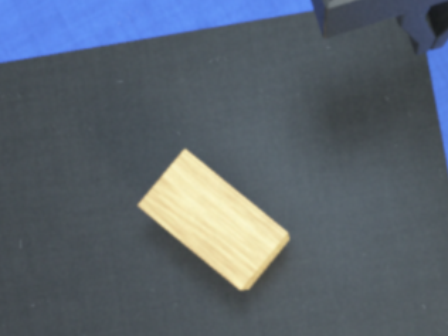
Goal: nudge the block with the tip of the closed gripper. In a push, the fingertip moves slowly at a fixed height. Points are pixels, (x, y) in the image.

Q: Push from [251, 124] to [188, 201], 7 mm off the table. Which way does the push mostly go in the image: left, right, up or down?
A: down

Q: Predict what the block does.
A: It slides, and turns counterclockwise by about 45° (seen from above).
